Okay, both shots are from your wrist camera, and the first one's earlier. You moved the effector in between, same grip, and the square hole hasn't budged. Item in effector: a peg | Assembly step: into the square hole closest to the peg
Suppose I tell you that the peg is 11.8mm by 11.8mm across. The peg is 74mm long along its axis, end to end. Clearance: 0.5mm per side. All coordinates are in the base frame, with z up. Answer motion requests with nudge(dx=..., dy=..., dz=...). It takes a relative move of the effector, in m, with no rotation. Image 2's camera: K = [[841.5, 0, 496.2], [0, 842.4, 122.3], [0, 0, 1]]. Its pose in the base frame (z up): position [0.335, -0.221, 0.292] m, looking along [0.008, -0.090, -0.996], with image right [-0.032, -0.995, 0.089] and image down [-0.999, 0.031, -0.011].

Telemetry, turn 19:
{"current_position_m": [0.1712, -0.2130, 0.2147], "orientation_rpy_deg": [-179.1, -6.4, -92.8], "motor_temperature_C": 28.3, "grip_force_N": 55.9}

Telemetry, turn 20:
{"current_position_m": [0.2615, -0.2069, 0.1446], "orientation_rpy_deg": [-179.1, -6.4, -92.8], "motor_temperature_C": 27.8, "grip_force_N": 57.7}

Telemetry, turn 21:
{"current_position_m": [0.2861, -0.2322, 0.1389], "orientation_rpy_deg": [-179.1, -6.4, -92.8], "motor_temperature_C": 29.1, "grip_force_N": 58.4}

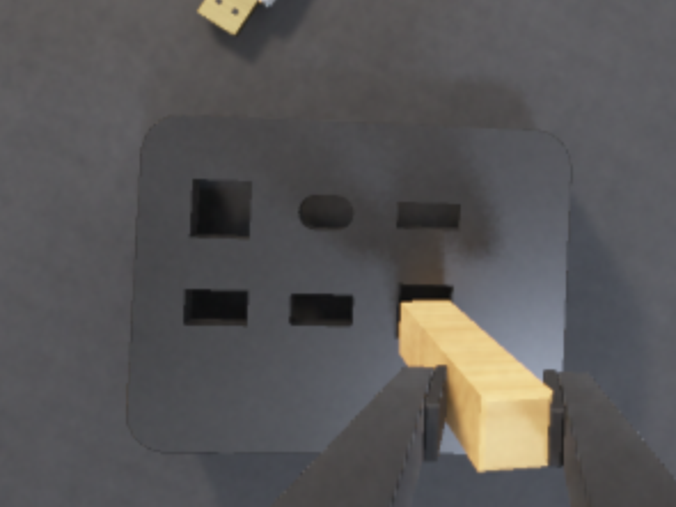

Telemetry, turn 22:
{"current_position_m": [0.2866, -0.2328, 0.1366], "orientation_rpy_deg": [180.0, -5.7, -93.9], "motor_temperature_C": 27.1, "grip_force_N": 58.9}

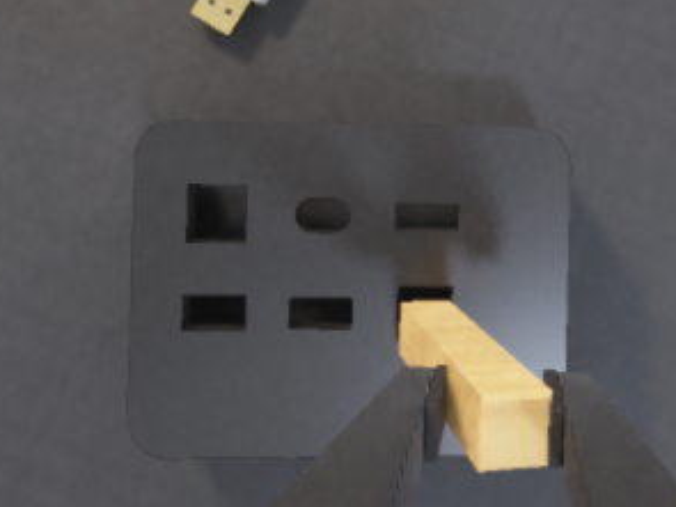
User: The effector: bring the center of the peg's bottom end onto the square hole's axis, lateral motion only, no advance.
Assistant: nudge(dx=0.0024, dy=-0.0003, dz=0.0000)
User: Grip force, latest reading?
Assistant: 58.9 N
